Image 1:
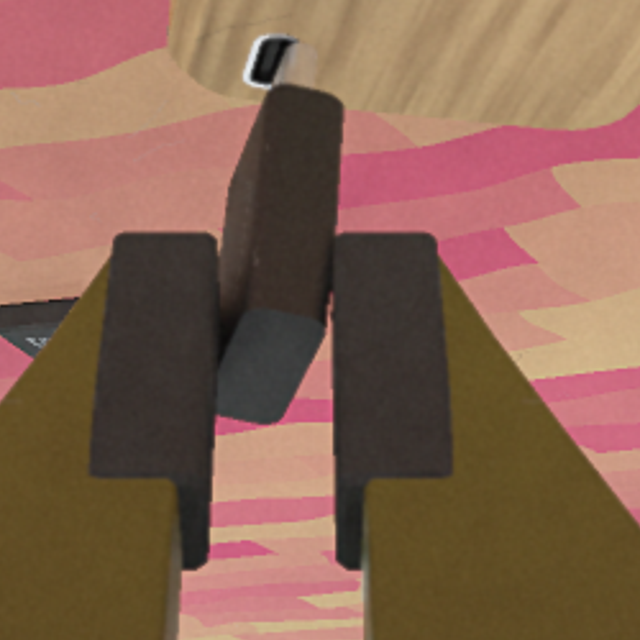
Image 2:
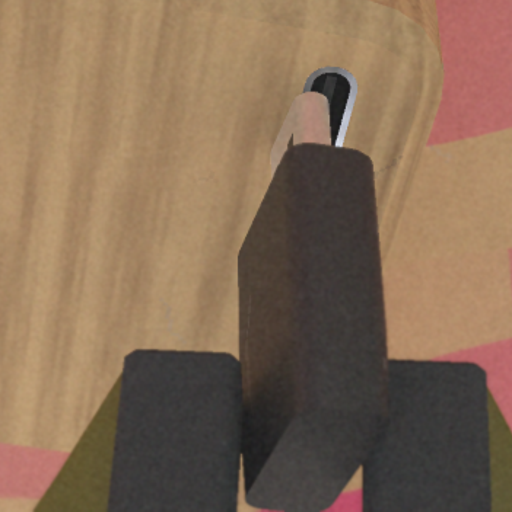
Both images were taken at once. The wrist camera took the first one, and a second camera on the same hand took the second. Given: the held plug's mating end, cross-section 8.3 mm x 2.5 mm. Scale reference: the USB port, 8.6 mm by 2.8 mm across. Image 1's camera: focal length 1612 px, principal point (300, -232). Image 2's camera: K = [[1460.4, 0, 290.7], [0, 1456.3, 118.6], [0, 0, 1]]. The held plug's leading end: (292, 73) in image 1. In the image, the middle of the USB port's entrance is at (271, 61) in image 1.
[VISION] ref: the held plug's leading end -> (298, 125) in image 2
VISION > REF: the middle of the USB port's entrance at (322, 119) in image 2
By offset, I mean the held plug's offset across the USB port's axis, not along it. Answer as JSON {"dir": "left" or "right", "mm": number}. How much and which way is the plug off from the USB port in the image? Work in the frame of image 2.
{"dir": "left", "mm": 2}
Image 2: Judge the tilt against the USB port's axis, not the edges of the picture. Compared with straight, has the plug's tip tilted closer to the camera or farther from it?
Closer to the camera.
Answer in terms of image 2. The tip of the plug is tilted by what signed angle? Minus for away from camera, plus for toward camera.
+14°
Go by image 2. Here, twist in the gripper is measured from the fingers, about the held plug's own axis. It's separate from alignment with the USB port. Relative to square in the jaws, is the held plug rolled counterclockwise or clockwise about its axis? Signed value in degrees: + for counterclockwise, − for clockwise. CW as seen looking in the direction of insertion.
-15
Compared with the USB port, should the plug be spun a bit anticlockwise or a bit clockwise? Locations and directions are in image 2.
anticlockwise
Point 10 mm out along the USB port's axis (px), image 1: (267, 178)
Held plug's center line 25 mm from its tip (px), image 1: (264, 354)
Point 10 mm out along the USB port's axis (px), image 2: (322, 209)
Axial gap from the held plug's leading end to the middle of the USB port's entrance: 1 mm
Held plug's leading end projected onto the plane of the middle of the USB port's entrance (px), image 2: (298, 117)
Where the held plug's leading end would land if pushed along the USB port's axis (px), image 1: (292, 62)
